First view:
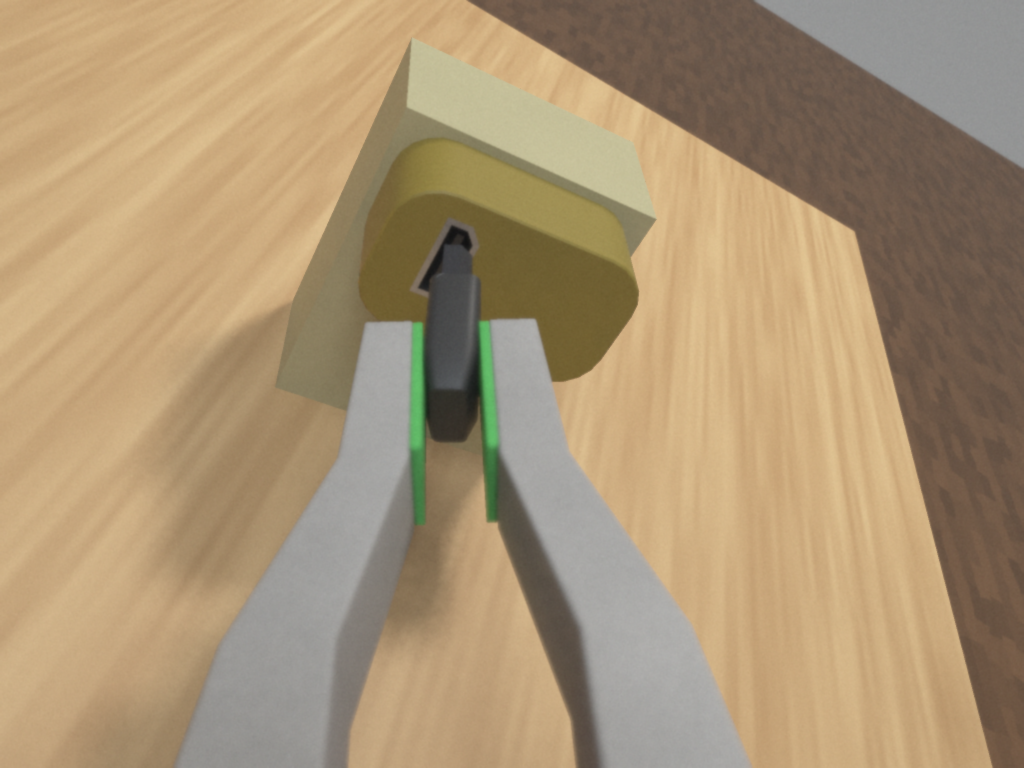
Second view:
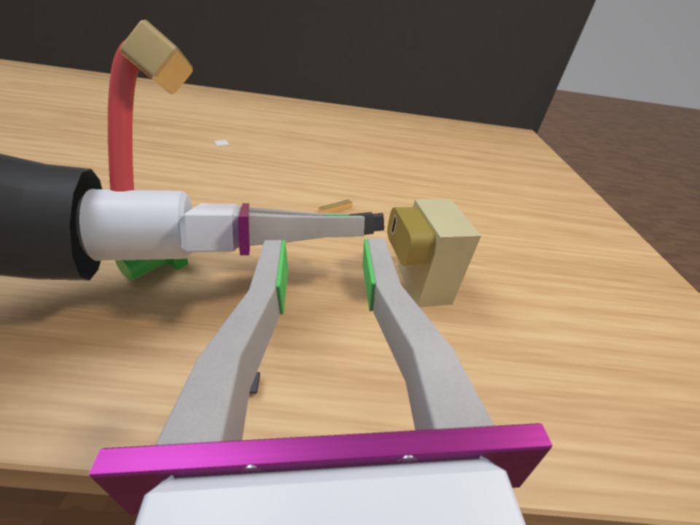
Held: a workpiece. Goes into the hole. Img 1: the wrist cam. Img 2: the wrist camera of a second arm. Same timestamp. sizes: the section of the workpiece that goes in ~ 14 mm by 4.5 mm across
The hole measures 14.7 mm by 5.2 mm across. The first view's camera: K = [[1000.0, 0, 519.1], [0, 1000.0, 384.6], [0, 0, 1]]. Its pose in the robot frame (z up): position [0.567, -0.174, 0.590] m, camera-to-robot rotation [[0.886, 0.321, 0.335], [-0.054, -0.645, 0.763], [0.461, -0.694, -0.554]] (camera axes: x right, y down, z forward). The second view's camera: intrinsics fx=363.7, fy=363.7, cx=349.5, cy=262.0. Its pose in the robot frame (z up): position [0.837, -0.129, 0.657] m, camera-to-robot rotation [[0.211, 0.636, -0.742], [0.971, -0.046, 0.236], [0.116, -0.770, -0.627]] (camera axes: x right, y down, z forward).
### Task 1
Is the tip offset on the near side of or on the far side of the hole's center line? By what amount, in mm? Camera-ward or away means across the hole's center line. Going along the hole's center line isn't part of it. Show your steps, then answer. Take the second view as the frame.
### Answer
The second view: tip at (383, 221), hole at (394, 225)
The first view: tip at (459, 277), hole at (447, 262)
Let g be the gap along the axis, d the offset away from the second view's camera, and s the offset downward in the second view
s ≈ -2.9 mm
In the second view it looks 8.1 mm out along the axis: 0.94 g + 0.35 d = 8.1
In the first view it looks 2.0 mm across the axis (right is positive): -0.99 d + 0.16 s = 2.0
Solving: g = 9.5 mm, d = -2.5 mm
Answer: 2.5 mm to the near side

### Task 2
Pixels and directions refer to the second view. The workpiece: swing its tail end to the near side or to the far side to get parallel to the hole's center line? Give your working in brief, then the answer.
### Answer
If it were straight, the workpiece would be seen about 71° from end-on
It's seen about 75° from end-on
Its tail end leans 75 - 71 = 4° to the far side, so its tip points to the near side
Answer: near side

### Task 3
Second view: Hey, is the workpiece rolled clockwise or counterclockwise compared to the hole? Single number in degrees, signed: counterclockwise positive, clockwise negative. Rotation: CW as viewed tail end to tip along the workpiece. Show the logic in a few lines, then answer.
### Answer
Across its tip, its midline runs from (383, 212) to (384, 230)
Matched to the hole, that would run from (384, 214) to (382, 229)
So it's rolled about 26° counterclockwise
Answer: 26

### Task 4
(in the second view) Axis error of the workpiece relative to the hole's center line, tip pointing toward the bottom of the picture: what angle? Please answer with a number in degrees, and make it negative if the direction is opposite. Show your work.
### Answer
Tip at (383, 221)
10 mm back along its center line: (371, 223)
If it were straight, that would be at (371, 221)
The difference has a component of 1.0 px toward the bottom of the picture
At about 1.28 px/mm, that's 1.0 / 1.28 = 0.8 mm
Its tail end leans asin(0.8 / 10) = 5° that way, so its tip points toward the top of the picture
Answer: -5

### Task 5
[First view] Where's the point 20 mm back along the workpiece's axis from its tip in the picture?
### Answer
(452, 360)

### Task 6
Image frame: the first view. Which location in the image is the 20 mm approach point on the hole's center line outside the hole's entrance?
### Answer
(447, 330)

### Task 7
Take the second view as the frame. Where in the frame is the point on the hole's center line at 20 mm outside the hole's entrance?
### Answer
(370, 225)

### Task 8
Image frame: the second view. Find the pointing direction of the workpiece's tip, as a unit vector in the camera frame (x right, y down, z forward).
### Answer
[0.98, -0.12, 0.16]

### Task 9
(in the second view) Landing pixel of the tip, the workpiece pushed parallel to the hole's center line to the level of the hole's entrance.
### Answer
(395, 221)

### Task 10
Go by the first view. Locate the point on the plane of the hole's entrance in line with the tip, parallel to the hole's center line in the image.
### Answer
(458, 246)

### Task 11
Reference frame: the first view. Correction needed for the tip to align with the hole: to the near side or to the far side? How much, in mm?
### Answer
3.3 mm to the far side

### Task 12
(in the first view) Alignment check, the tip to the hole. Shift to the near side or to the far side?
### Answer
far side
